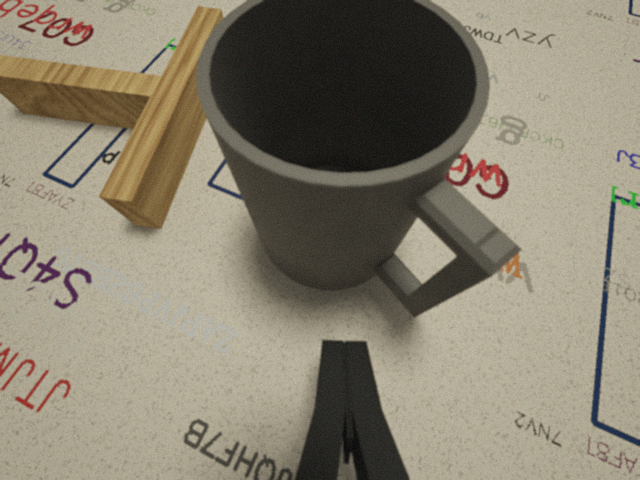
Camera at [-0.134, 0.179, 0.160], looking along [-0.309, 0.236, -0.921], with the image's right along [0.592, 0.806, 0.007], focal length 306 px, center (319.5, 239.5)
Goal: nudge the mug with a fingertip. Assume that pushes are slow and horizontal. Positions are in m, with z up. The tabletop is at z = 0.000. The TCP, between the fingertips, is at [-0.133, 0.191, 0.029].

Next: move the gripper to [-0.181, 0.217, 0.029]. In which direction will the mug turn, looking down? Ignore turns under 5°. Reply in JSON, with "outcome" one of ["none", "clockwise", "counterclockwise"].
{"outcome": "clockwise"}

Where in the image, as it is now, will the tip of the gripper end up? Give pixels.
[322, 230]
